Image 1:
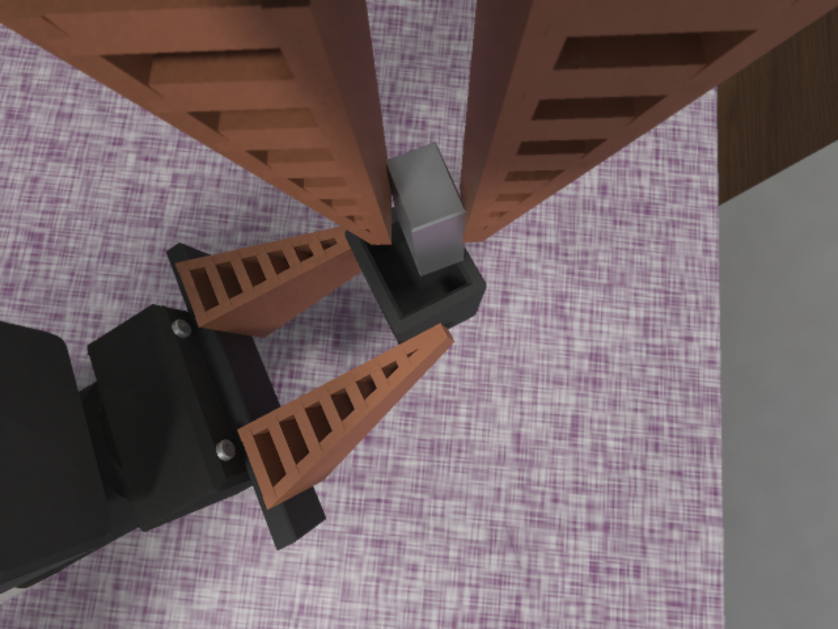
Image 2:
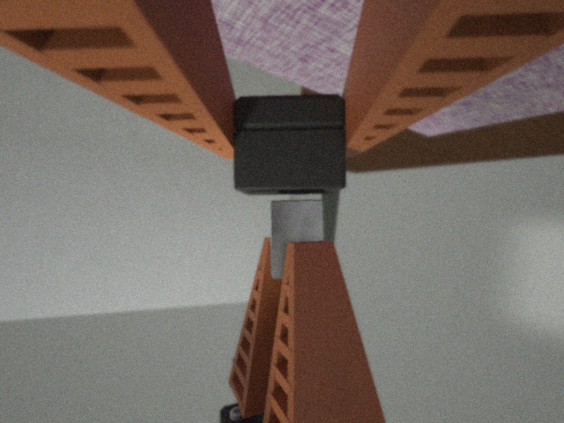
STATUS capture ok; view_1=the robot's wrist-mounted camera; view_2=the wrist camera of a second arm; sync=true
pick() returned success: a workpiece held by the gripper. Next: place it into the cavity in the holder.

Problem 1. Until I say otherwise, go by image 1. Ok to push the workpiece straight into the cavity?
No. Swing the workpiece's rear end 2 deg right, pivoting on its tip. Twist it 7 deg counterclockwise, as seen from its rear end. Shift the workpiece 4 mm left and 3 mm towards the camera. Then guide it straight in.
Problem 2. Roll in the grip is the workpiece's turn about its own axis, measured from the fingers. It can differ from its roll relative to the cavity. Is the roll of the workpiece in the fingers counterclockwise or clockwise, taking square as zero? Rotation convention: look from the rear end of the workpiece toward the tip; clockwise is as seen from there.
Counterclockwise
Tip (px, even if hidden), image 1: (430, 240)
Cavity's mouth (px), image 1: (413, 258)
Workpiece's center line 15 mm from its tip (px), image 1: (426, 206)
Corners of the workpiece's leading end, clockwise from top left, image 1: (400, 220), (438, 206), (460, 260), (421, 274)
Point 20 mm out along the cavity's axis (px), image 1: (408, 216)
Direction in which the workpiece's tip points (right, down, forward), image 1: [0.07, 0.25, 0.96]
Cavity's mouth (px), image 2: (289, 192)
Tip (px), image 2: (294, 201)
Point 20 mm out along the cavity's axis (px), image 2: (290, 261)
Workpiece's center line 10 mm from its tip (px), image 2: (295, 233)
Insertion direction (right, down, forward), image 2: [-0.01, -1.00, 0.01]
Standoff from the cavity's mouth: 2 mm
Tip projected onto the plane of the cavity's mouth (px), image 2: (294, 193)
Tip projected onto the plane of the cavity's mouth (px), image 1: (430, 244)
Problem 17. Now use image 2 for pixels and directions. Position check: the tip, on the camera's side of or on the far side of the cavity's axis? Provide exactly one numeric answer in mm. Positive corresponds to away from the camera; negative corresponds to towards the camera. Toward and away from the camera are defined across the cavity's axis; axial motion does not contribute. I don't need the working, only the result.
5
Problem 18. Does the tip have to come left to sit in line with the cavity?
Yes
